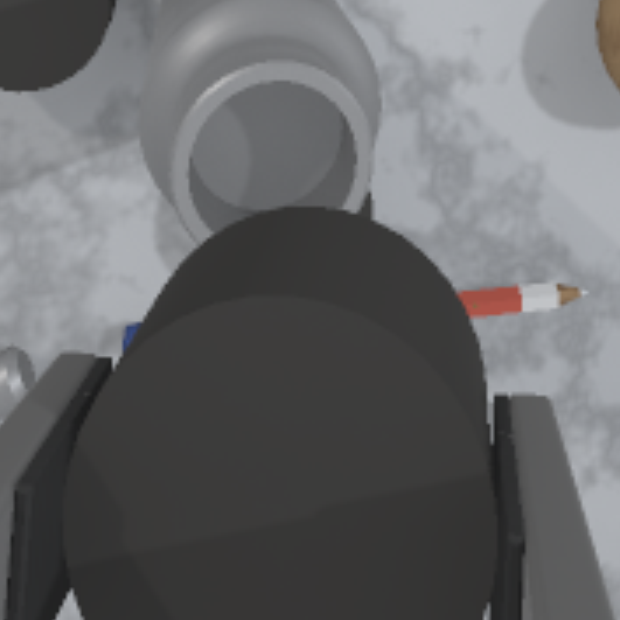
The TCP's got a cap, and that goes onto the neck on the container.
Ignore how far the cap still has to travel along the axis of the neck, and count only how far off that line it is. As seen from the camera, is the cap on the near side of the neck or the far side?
far
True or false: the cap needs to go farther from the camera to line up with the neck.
False
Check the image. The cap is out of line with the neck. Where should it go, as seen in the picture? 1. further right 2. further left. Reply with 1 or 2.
1
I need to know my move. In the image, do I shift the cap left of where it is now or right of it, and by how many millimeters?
Right of it, 0.9 mm
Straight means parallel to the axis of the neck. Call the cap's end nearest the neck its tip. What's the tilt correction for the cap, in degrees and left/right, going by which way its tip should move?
15° left
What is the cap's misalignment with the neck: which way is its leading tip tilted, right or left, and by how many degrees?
Right, 15 degrees
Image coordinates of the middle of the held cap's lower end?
[309, 387]
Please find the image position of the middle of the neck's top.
[274, 166]
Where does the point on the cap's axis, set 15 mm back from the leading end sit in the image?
[285, 490]
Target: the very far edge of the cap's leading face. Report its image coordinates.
[341, 574]
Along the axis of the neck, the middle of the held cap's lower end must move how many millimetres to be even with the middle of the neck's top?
48.4 mm
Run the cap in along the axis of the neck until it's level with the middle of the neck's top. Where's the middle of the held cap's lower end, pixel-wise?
[273, 194]
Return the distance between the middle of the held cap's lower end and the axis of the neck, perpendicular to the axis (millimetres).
4.5 mm
